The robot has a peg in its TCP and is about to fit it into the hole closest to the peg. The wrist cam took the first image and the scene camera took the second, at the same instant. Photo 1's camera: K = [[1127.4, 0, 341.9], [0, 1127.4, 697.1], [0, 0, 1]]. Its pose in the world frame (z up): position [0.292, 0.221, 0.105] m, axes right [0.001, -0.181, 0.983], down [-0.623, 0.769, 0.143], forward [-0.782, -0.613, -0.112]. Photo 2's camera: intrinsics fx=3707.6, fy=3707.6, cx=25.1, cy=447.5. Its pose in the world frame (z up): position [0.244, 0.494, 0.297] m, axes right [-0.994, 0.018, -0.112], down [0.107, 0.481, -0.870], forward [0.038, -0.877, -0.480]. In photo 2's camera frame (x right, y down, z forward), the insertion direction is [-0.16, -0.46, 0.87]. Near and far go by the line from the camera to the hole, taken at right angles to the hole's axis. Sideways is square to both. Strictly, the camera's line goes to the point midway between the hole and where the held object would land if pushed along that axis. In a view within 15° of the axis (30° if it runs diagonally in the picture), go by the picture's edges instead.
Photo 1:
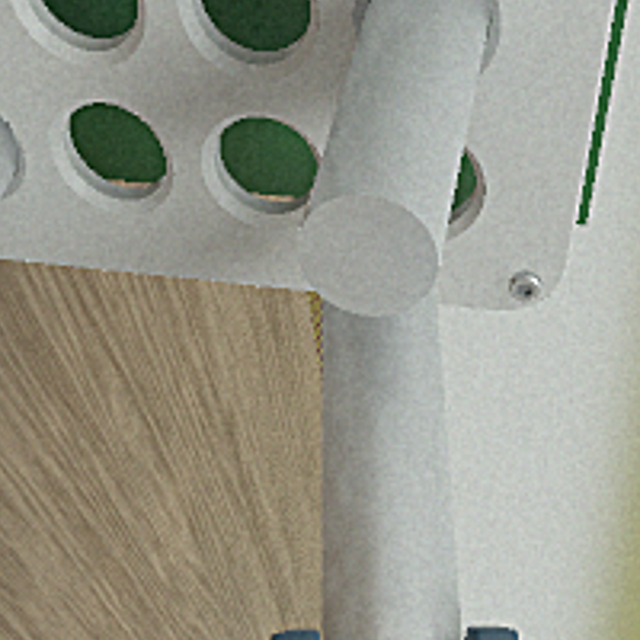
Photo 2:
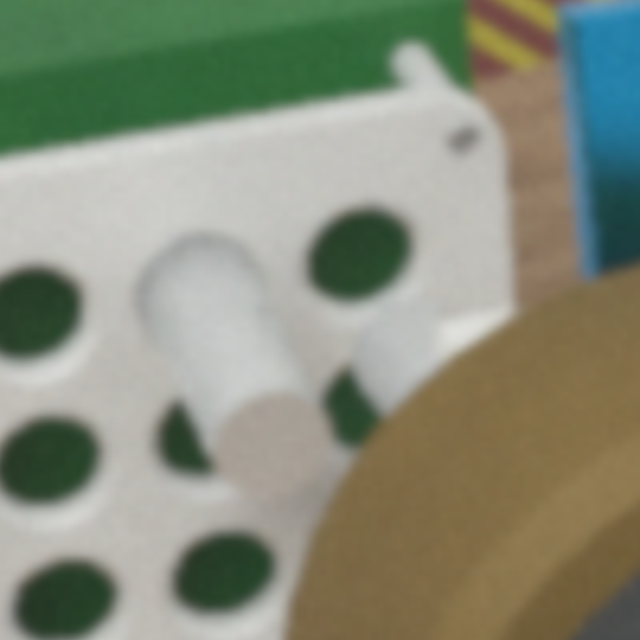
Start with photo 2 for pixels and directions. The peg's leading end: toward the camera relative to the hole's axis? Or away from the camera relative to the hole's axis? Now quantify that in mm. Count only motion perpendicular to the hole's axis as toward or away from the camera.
Away, 1.8 mm
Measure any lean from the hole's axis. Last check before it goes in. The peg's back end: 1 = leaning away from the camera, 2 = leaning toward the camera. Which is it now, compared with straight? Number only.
2
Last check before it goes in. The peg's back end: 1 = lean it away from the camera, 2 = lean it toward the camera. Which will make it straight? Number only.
1
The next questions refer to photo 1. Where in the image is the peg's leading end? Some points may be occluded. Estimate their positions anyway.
(379, 298)
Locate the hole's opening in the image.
(420, 188)
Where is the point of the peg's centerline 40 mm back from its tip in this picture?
(388, 559)
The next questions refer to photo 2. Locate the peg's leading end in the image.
(409, 354)
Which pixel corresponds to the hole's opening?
(364, 265)
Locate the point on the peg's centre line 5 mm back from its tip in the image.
(419, 365)
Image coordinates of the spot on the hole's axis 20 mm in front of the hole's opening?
(404, 334)
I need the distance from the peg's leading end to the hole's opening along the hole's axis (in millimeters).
21.6 mm
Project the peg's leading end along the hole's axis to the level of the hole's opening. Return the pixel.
(365, 278)
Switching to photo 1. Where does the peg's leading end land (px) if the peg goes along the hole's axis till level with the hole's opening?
(406, 187)
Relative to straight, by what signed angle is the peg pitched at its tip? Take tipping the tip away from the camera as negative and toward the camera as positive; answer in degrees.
-2.1°
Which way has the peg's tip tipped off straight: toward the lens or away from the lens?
Away from the lens, by 2.1°.
